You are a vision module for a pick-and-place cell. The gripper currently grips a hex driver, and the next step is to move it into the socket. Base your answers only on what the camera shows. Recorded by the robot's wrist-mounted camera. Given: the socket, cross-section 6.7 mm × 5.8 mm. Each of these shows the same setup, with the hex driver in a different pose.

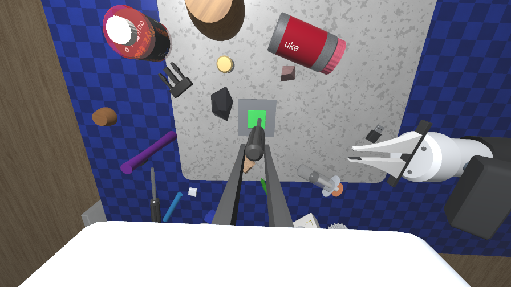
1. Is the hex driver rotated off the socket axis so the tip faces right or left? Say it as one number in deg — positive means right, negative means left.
3

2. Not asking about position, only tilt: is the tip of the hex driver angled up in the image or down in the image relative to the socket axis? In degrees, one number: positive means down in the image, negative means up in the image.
1

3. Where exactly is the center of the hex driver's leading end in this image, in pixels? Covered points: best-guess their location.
(259, 119)

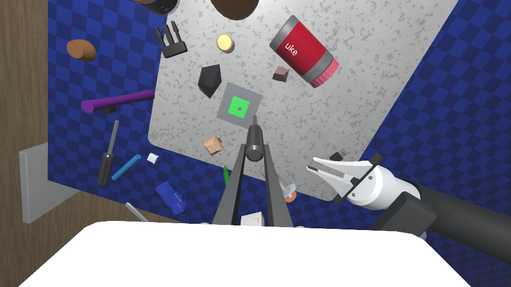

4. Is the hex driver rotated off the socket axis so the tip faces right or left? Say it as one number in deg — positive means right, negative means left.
-1

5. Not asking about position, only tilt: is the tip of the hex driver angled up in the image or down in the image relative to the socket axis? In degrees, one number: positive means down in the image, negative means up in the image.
-1

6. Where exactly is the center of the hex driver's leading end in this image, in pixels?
(254, 116)

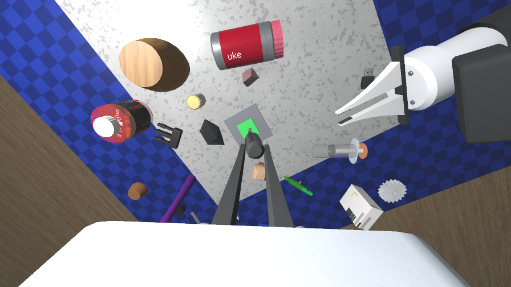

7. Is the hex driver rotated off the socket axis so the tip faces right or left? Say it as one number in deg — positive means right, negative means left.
-3

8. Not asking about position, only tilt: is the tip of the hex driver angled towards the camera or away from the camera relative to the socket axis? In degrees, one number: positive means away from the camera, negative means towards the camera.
11

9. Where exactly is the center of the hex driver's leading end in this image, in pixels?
(249, 132)

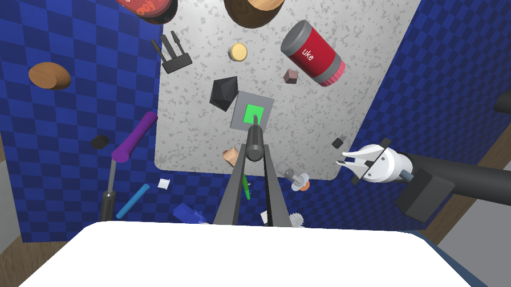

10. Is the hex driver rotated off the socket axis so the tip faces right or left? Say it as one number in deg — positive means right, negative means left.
16

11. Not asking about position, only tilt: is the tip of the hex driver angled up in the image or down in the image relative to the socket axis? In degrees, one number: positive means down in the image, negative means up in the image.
5

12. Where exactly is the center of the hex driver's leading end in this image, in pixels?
(255, 117)

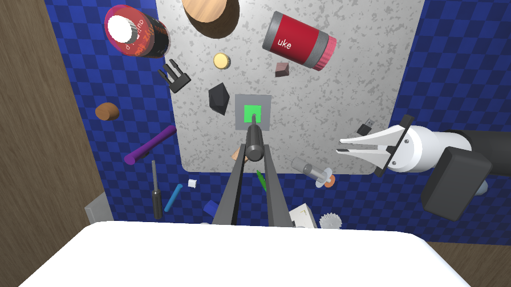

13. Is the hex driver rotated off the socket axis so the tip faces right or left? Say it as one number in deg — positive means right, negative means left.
-2

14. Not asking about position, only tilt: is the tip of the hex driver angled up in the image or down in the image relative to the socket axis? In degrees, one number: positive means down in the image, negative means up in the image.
1

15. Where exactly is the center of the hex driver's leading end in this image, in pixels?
(253, 116)

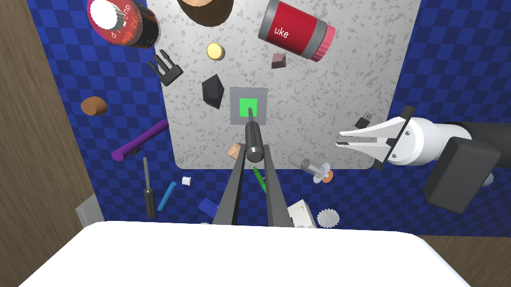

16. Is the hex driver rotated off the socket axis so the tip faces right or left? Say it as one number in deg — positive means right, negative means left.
-2

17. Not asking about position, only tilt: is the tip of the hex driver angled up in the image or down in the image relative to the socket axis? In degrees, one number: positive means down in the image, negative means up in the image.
-4

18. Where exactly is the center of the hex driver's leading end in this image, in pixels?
(250, 109)

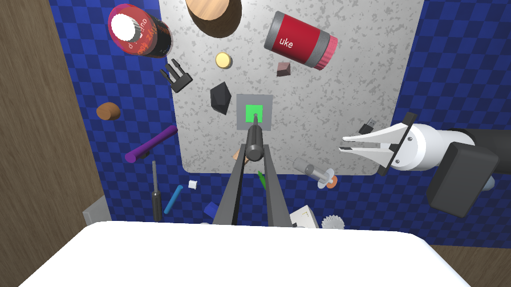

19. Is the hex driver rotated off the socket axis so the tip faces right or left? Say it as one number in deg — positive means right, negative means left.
0

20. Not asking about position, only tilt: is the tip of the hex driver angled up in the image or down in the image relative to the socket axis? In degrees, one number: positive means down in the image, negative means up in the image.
0

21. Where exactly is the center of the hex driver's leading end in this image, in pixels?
(255, 117)

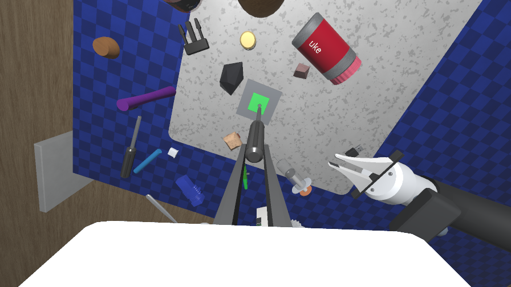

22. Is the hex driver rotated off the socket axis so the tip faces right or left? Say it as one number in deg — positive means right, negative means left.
2

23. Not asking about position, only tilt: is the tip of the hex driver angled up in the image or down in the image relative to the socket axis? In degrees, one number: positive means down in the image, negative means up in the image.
-4

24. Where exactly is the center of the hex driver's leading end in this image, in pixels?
(259, 108)
